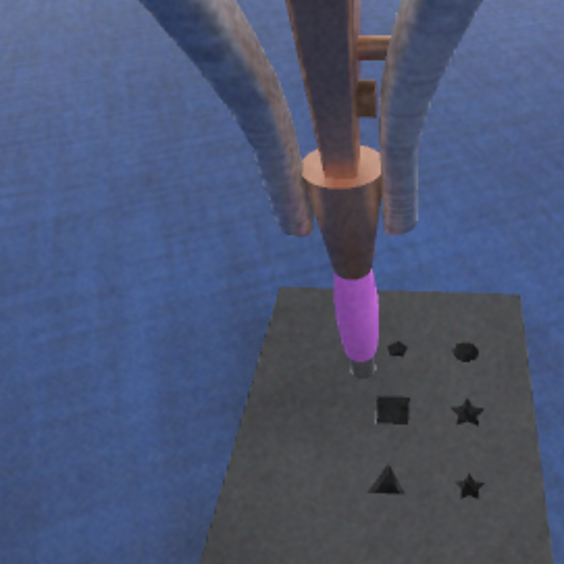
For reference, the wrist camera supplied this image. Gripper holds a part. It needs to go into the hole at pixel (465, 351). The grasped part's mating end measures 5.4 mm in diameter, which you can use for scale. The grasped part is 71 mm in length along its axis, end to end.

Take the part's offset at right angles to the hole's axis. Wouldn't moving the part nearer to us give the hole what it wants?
No
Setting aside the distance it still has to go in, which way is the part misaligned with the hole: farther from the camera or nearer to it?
Nearer
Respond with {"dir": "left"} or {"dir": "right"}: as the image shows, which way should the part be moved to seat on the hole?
{"dir": "right"}
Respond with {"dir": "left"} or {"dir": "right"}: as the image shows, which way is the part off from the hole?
{"dir": "left"}
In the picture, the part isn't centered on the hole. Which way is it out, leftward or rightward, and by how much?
Leftward, 23.4 mm
